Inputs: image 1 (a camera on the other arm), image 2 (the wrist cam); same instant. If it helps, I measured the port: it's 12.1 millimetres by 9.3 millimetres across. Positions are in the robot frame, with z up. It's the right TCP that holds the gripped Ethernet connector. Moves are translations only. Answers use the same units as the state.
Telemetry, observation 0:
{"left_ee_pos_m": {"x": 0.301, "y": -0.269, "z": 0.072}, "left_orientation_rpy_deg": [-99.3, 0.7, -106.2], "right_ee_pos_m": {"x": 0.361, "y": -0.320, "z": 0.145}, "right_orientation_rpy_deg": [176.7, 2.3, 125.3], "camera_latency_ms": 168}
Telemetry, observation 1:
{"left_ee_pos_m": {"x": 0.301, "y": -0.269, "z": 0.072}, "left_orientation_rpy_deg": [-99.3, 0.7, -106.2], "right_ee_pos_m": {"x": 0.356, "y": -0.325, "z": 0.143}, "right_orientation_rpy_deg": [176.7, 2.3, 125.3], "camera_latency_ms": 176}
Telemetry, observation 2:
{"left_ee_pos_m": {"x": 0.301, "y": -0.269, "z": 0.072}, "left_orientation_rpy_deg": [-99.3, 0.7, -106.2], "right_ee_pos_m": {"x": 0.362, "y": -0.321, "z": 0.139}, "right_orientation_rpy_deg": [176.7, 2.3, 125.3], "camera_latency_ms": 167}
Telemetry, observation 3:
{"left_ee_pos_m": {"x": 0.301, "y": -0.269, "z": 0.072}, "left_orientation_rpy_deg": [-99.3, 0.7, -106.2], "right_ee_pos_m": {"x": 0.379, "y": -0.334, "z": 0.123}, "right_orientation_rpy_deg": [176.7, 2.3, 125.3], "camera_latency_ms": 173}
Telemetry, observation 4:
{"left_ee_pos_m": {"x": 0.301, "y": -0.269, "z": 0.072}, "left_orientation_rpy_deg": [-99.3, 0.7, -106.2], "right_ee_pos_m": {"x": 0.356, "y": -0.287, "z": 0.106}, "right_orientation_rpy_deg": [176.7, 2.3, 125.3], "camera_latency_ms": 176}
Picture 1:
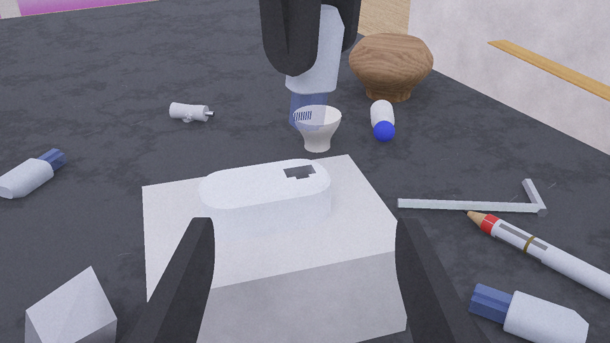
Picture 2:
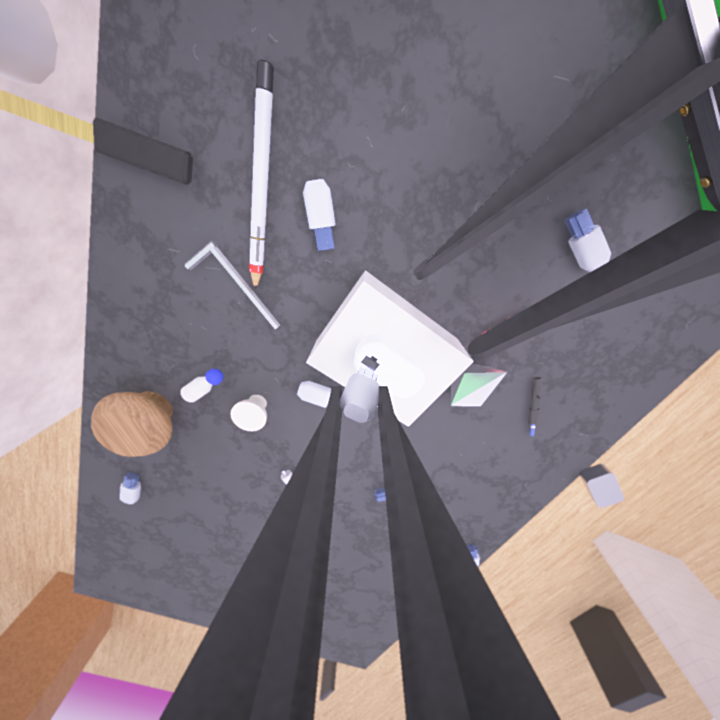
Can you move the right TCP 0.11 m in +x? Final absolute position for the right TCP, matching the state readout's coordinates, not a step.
{"x": 0.466, "y": -0.287, "z": 0.106}

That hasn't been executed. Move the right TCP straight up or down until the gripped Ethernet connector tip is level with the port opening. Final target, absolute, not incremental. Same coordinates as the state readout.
{"x": 0.356, "y": -0.287, "z": 0.086}

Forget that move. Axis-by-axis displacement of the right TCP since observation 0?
{"x": -0.005, "y": 0.033, "z": -0.039}
